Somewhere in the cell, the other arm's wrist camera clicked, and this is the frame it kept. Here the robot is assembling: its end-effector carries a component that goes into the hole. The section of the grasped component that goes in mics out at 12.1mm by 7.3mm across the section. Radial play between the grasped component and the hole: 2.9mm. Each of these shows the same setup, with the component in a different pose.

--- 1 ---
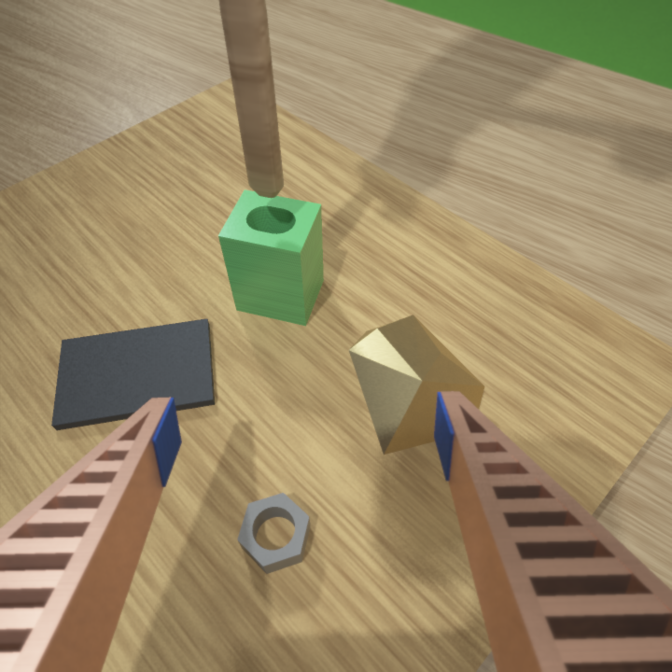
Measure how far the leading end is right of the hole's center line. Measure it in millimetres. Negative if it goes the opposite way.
0.0
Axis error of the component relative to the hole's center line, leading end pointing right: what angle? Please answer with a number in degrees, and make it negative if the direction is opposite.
0.0
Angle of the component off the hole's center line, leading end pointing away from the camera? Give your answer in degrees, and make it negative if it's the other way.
0.0
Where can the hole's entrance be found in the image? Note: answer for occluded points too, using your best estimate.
[270, 219]

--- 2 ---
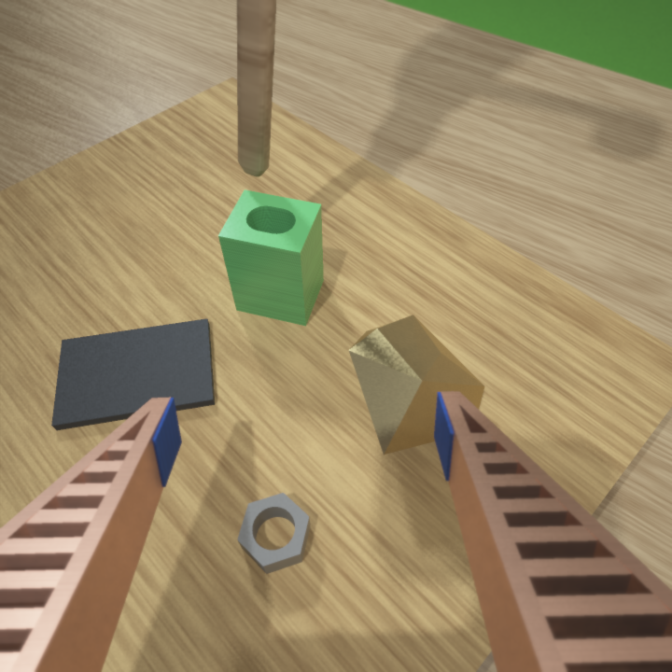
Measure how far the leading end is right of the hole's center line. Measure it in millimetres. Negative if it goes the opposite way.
-3.9
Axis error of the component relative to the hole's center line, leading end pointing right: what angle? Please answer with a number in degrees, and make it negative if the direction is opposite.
-8.2
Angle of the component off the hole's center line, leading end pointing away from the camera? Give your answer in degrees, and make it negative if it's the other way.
-2.4
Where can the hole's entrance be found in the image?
[270, 219]
